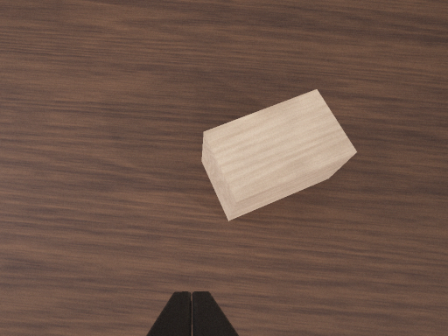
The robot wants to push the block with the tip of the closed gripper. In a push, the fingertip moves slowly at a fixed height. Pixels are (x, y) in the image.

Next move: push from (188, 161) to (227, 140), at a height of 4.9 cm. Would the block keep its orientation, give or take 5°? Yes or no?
No
